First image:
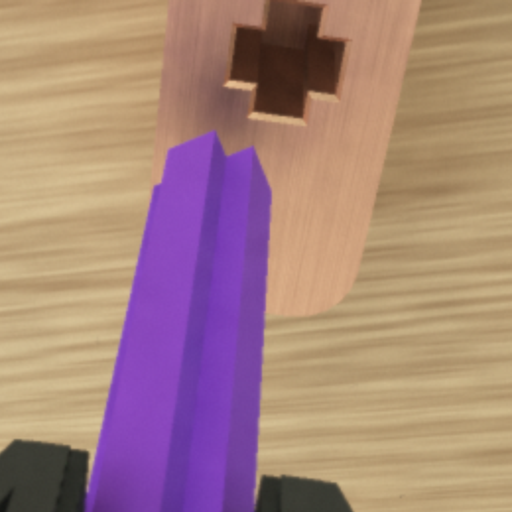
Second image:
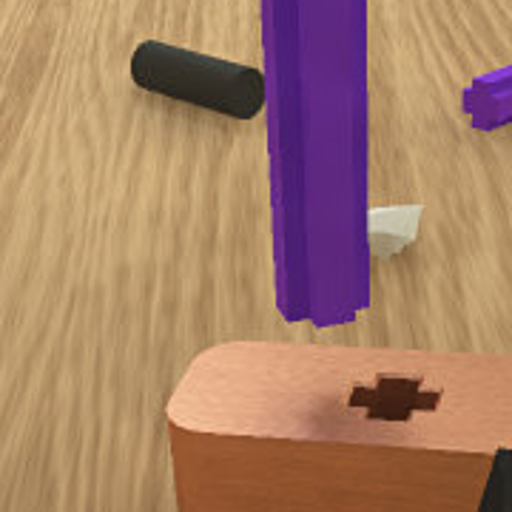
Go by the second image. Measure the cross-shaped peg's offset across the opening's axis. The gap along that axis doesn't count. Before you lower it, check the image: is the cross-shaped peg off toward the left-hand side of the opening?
Yes

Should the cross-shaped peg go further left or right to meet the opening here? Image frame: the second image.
right

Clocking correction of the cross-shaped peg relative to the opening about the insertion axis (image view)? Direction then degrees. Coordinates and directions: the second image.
CW 30.3 deg

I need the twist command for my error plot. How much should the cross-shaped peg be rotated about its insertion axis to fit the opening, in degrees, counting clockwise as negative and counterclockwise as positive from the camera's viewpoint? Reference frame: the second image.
-30.3°

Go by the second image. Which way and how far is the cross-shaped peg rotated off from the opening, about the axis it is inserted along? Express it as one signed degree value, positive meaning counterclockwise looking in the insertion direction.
+30.3°

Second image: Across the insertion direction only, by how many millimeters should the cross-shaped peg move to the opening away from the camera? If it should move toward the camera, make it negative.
-10.1 mm

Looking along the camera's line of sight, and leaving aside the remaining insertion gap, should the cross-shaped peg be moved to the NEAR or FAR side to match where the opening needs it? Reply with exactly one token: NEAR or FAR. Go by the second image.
NEAR

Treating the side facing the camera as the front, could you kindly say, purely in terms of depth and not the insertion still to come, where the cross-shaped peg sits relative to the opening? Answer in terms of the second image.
Behind it
